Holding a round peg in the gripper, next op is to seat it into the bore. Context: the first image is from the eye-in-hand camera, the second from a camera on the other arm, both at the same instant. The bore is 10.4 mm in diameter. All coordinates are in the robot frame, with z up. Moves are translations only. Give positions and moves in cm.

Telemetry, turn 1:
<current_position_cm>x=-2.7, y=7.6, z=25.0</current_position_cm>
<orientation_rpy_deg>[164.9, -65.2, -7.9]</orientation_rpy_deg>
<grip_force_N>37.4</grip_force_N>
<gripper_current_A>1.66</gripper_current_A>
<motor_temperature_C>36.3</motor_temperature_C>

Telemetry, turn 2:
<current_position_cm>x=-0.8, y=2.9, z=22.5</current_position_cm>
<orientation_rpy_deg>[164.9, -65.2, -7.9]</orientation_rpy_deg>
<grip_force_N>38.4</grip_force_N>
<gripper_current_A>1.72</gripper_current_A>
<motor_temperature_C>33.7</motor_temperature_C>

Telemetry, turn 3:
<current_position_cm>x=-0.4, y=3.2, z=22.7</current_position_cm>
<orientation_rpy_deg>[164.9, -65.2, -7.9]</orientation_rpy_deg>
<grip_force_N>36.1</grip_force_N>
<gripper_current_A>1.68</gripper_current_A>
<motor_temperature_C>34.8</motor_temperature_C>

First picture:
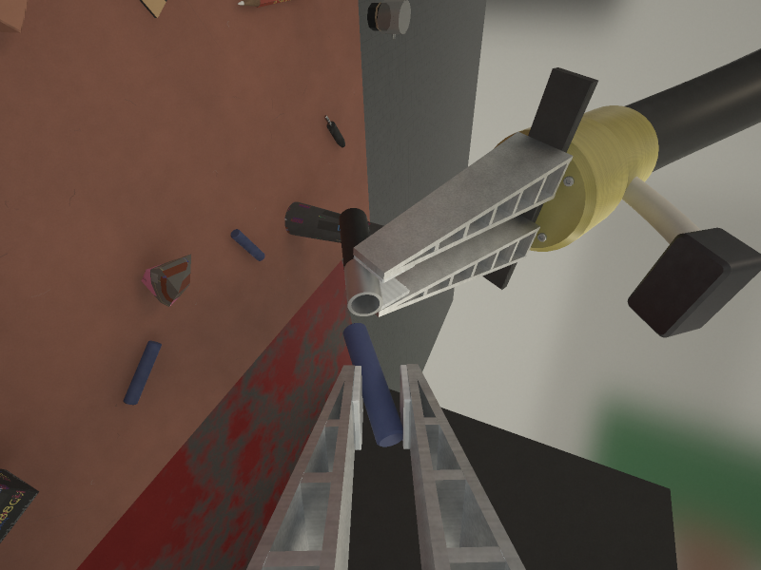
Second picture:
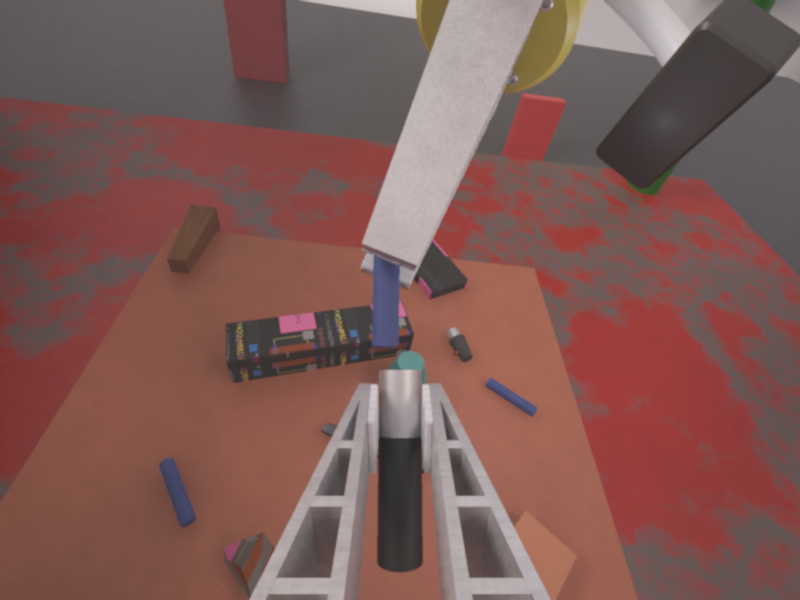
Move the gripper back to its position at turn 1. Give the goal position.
x=-2.7, y=7.6, z=25.0
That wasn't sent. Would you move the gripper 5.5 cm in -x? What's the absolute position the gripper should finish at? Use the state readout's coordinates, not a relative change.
x=-5.9, y=3.2, z=22.7
